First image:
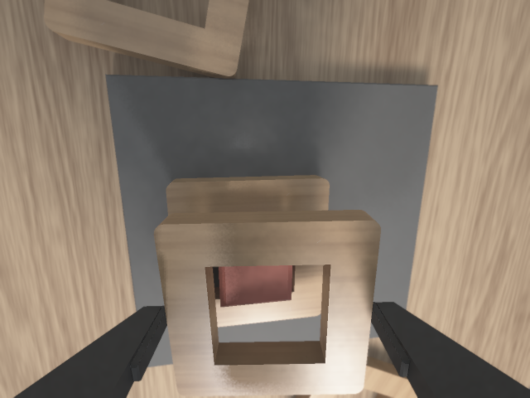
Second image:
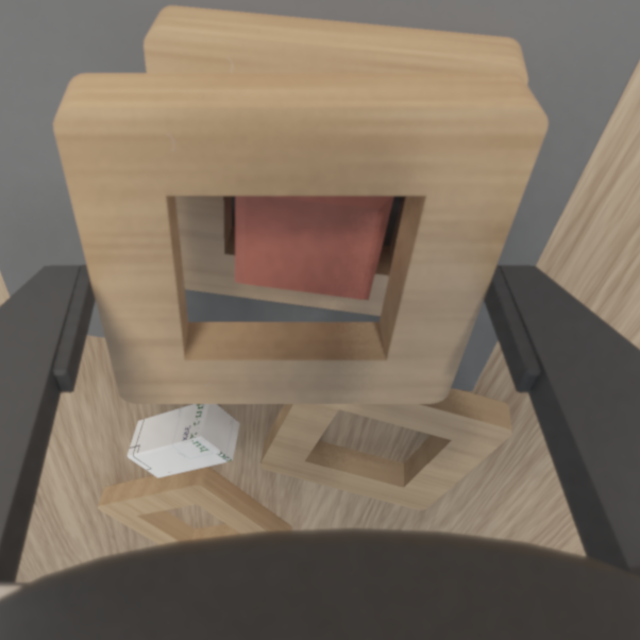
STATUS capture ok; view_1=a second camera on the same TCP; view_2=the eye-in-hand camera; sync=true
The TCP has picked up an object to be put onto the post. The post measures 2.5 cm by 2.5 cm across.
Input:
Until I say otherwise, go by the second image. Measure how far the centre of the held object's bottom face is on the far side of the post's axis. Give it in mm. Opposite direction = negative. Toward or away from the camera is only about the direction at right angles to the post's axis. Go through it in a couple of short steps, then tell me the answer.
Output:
The second image: leading end at (287, 249), post at (305, 249)
The first image: leading end at (268, 298), post at (257, 274)
Let g be the gap along the axis, d the offset away from the second image's camera, and s the offset to the right in the second image
s ≈ -2.9 mm
In the second image it looks 0.4 mm out along the axis: 0.69 g + 0.72 d + 0.01 s = 0.4
In the first image it looks 8.1 mm out along the axis: 0.5 g - 0.83 d - 0.24 s = 8.1
Solving: g = 6.1 mm, d = -5.2 mm
Final answer: -5.2
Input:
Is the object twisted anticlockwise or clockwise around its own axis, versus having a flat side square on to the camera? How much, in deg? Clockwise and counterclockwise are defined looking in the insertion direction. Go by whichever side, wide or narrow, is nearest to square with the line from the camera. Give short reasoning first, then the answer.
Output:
Across its leading end, its midline runs from (102, 249) to (473, 249)
Square to the camera, that would run from (105, 261) to (476, 236)
So it's rolled about 5° clockwise
Final answer: clockwise, 5°
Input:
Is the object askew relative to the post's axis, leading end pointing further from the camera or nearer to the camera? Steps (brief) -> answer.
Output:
Leading end at (287, 249)
10 mm back along its center line: (290, 294)
If it were straight, that would be at (279, 296)
The difference has a component of 2.7 px nearer to the camera
At about 4.57 px/mm, that's 2.7 / 4.57 = 0.6 mm
Its rear end leans asin(0.6 / 10) = 3° that way, so its leading end points further from the camera
Final answer: further
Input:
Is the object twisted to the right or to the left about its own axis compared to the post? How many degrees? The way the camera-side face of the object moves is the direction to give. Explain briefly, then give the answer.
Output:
Across its leading end, its midline runs from (102, 249) to (473, 249)
Matched to the post, that would run from (101, 246) to (472, 252)
So it's rolled about 1° to the left
Final answer: left, 1°
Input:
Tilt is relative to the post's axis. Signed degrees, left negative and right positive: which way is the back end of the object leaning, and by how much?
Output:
+9°
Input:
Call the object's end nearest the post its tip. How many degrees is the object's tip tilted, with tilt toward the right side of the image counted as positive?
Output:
-9°
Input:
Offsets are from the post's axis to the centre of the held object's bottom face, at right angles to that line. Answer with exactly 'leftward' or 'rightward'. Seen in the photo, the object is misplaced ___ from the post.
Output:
leftward
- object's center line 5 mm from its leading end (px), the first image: (268, 309)
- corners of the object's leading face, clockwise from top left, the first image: (164, 213), (369, 209), (354, 369), (185, 371)
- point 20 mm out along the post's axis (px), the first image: (267, 312)
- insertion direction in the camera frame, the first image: [-0.16, -0.23, 0.96]
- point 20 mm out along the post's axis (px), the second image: (291, 341)
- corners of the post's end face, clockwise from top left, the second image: (245, 193), (379, 209), (359, 299), (243, 283)
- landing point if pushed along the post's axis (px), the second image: (292, 223)
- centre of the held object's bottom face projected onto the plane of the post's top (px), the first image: (265, 287)
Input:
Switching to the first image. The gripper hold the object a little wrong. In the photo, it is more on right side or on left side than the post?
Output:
Right side
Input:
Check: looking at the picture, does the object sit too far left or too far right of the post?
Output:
Too far right
